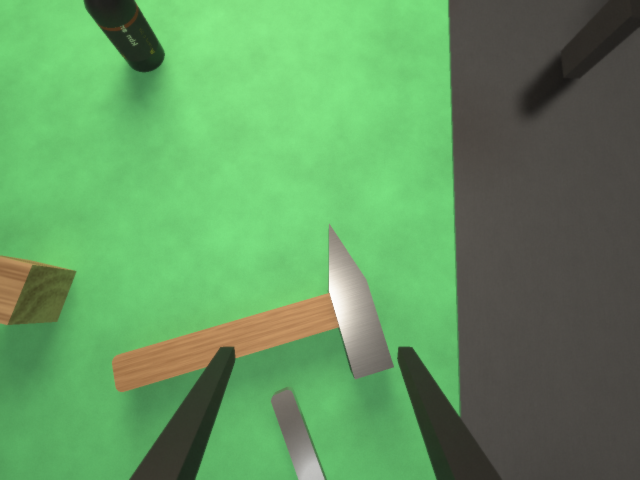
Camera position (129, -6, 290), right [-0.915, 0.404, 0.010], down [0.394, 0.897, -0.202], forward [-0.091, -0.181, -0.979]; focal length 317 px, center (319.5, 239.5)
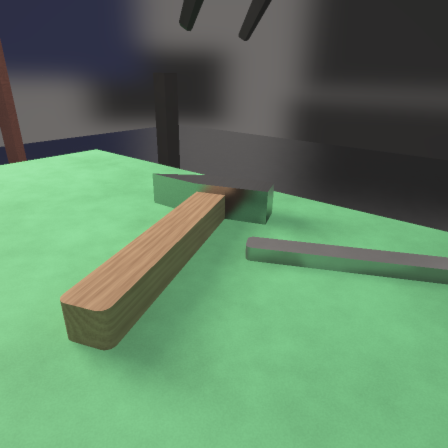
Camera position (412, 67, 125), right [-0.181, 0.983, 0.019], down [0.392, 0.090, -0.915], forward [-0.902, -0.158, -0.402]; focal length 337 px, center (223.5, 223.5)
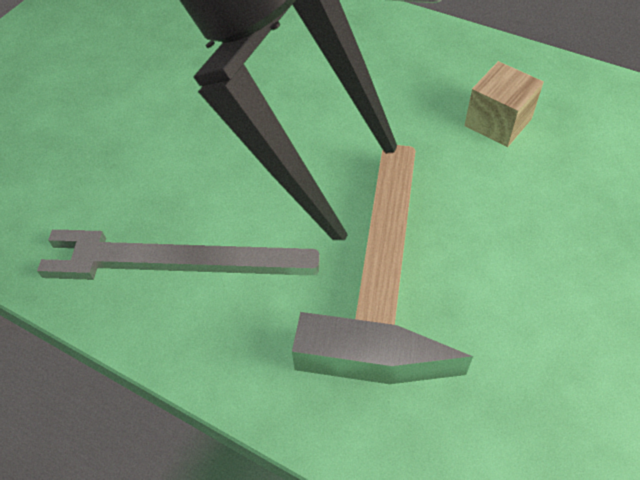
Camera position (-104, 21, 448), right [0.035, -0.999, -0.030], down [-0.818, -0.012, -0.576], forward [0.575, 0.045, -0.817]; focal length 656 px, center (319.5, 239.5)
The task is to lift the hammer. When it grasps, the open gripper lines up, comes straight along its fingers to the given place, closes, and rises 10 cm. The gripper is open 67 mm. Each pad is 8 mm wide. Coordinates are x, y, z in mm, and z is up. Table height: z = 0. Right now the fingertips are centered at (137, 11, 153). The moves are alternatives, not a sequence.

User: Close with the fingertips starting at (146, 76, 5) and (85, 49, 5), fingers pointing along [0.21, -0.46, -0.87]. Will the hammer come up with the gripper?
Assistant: No.

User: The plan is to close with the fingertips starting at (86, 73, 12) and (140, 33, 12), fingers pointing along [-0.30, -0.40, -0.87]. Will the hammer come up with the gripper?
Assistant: No.

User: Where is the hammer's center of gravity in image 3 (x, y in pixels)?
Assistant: (367, 339)

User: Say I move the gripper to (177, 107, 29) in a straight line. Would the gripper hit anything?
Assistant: No
